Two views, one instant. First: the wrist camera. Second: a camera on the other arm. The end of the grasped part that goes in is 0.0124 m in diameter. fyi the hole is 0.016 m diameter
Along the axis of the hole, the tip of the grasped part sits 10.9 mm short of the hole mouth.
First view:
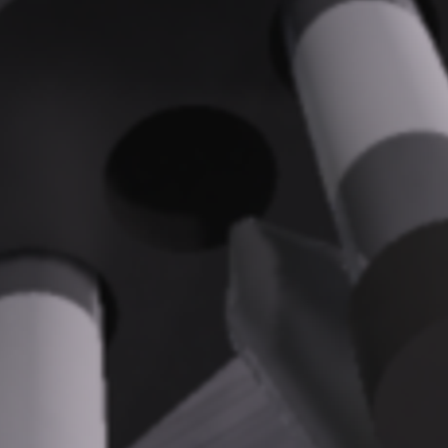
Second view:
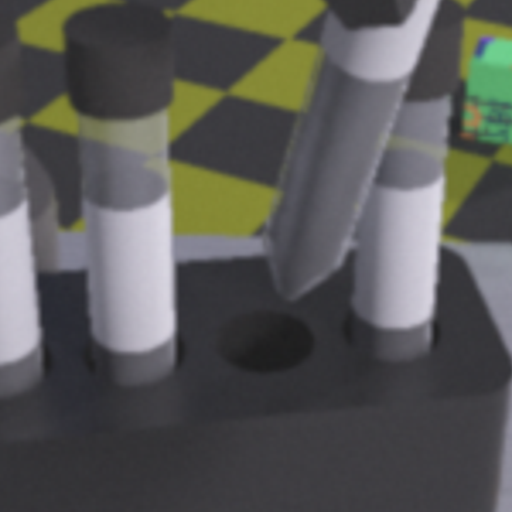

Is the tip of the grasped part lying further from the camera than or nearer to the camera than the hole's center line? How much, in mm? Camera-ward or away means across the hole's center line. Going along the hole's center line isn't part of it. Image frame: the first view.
0 mm

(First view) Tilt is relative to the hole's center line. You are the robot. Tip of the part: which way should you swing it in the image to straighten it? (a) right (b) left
a

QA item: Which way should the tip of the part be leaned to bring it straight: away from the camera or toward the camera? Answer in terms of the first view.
The tip should be leaned 8° away from the camera.

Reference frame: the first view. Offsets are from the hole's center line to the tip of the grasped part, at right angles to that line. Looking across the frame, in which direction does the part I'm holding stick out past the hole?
To the right.

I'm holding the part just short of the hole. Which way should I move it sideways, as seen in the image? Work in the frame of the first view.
Left.
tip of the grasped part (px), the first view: (246, 233)
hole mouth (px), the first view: (191, 180)
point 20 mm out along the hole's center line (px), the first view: (208, 296)
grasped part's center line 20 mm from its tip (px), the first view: (343, 368)
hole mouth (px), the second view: (264, 341)
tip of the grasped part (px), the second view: (288, 292)
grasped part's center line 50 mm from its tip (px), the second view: (368, 49)
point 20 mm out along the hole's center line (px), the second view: (265, 236)
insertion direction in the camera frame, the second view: [-0.02, 0.86, 0.52]
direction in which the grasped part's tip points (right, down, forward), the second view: [-0.22, 0.69, 0.70]
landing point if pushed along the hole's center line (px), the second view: (286, 348)
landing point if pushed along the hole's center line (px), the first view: (234, 174)

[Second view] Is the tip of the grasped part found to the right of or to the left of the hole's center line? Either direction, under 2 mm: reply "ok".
right

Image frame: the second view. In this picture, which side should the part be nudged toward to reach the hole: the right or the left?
It should be nudged toward the left.
